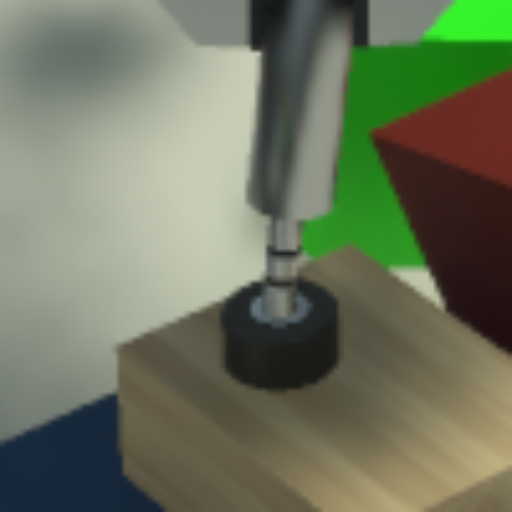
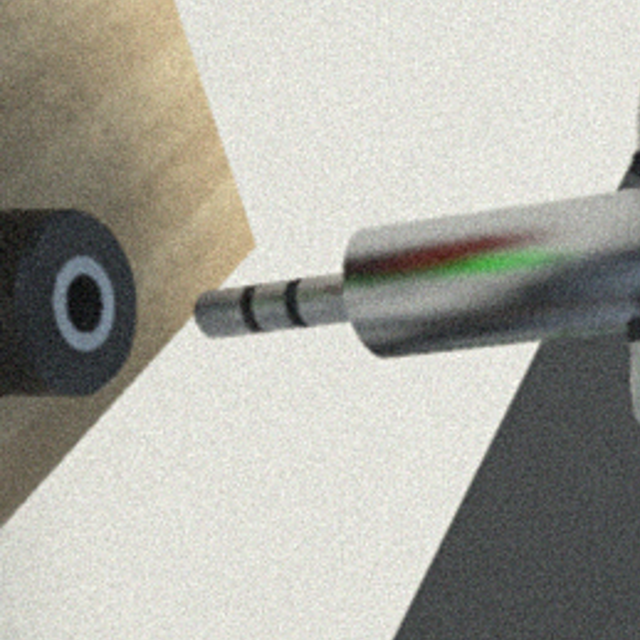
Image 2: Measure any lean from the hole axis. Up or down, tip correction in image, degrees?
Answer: Up 7°
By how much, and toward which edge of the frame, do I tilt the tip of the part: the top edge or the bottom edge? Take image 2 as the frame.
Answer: 7° toward the top edge
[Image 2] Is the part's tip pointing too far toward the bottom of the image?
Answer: Yes
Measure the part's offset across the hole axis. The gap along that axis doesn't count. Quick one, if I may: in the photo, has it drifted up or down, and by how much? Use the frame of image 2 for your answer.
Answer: Down, 0.8 mm
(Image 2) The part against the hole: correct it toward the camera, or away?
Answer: toward the camera
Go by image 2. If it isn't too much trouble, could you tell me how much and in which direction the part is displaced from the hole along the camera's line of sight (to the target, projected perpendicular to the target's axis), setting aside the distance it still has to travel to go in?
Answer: 7.3 mm away from the camera
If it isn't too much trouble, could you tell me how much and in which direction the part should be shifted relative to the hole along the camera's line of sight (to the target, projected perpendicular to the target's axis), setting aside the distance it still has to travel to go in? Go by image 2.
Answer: 7.3 mm toward the camera
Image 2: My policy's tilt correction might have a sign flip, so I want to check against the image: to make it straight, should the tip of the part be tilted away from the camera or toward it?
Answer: The tip should be tilted toward the camera.
